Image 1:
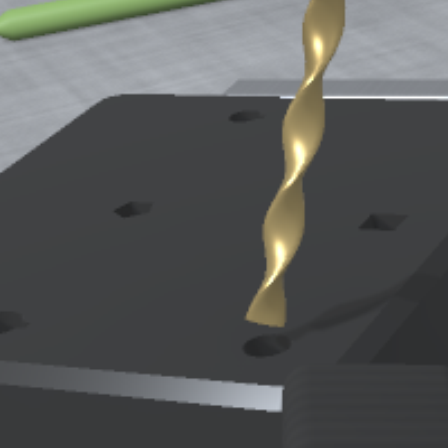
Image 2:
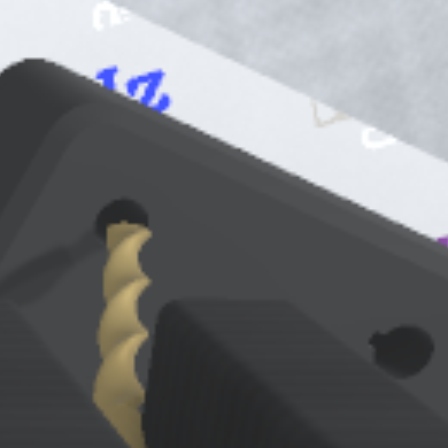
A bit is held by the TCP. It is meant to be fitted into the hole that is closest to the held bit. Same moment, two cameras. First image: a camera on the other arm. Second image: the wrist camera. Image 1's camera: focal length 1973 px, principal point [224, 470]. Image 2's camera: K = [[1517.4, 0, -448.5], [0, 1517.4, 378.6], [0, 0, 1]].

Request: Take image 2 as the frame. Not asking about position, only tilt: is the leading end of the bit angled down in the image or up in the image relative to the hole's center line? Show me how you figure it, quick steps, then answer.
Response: Leading end at [128, 231]
30 mm back along its center line: [119, 408]
If it were straight, that would be at [272, 355]
The difference has a component of 65.0 px down in the image
At about 13.37 px/mm, that's 65.0 / 13.37 = 4.9 mm
Its tail end leans asin(4.9 / 30) = 9° that way, so its leading end points up in the image
Answer: up
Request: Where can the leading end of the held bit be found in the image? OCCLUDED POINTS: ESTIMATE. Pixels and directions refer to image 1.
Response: [265, 322]
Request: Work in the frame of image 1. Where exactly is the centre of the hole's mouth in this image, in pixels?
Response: [267, 345]
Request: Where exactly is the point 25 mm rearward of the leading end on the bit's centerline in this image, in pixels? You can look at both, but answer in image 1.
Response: [318, 52]
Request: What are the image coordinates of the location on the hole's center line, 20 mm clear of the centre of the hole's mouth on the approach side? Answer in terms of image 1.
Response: [237, 142]
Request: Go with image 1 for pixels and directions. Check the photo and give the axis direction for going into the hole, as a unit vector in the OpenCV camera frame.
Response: [0.14, 0.86, 0.48]
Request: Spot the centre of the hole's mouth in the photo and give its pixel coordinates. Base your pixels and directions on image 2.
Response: [121, 224]
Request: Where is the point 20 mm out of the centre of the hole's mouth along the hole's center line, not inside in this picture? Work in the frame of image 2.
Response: [206, 297]
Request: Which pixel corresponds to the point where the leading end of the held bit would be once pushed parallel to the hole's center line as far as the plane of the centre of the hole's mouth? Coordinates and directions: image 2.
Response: [120, 224]
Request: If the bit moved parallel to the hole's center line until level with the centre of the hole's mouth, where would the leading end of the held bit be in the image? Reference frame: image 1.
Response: [268, 345]
